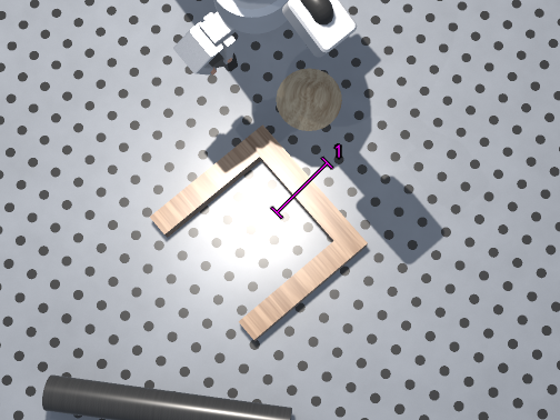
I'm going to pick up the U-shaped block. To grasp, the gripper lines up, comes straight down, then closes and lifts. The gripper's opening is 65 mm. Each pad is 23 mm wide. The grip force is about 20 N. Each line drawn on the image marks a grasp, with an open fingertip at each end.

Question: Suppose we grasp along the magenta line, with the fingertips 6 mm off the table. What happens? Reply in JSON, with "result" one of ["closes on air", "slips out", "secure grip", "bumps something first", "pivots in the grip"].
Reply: {"result": "secure grip"}
